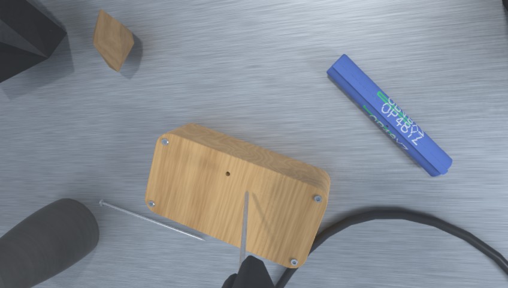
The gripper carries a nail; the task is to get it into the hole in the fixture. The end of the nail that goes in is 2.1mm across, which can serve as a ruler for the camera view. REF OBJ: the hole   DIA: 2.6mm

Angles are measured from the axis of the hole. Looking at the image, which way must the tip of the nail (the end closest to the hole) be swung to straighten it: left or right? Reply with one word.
right
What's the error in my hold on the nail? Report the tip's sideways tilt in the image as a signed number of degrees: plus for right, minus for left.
-13.6°
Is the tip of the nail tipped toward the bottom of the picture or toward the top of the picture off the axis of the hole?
Up
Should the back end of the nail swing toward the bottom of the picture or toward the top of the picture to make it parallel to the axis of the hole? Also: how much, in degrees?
Up, 4.0°
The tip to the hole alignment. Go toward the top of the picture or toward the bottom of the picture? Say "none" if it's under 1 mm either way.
Up
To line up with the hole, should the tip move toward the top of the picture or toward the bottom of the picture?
Up
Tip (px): (247, 190)
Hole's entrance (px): (227, 173)
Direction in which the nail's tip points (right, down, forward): [0.01, -0.31, 0.95]
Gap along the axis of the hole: 13.3 mm
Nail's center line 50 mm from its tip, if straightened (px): (210, 239)
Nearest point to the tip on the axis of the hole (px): (219, 182)
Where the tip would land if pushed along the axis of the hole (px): (253, 181)
